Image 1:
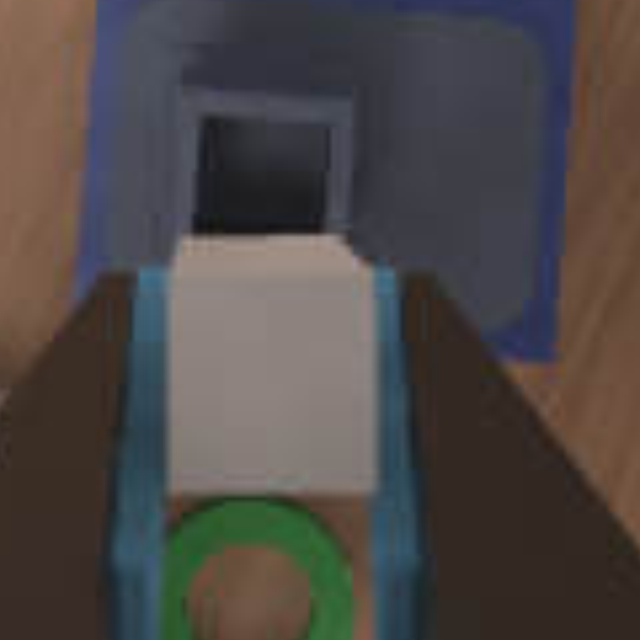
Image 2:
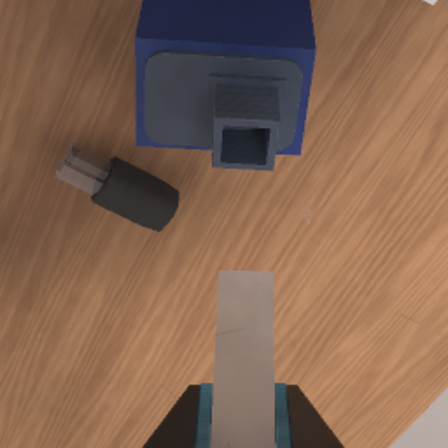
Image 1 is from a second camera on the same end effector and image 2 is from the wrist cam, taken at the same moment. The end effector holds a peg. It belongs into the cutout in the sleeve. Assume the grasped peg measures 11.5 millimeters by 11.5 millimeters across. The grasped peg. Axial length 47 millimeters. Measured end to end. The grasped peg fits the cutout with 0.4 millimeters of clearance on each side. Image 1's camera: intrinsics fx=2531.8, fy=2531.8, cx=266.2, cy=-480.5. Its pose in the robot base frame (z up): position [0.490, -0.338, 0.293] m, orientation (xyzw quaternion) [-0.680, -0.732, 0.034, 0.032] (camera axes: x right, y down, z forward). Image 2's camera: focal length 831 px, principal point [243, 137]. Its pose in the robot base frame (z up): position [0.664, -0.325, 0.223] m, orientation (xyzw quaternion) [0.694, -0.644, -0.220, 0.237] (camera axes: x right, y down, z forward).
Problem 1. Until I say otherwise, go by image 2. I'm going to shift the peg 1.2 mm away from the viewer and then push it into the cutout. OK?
Not yet. Tilt the peg's back end 8° toward the viewer, pivoting on its leading end. Roll it 4° clockwise, as seen from its back end. Then make that move, and push it straight in.
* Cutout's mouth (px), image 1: [261, 185]
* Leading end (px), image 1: [258, 317]
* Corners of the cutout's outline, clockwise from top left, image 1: [200, 113], [332, 123], [322, 258], [190, 248]
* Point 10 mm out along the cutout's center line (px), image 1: [261, 204]
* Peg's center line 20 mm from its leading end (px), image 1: [263, 341]
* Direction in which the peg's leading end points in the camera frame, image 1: [-0.02, 0.23, 0.97]
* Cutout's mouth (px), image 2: [245, 145]
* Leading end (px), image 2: [246, 286]
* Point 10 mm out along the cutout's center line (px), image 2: [245, 170]
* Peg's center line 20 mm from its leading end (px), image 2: [244, 371]
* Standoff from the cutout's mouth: 50.1 mm
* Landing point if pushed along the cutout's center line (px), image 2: [245, 142]
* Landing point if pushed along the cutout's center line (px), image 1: [260, 198]

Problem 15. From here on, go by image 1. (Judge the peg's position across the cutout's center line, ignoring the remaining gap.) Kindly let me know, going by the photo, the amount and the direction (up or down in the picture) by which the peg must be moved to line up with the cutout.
Up, 1.2 mm

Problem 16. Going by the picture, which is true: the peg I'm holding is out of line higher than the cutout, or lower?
lower
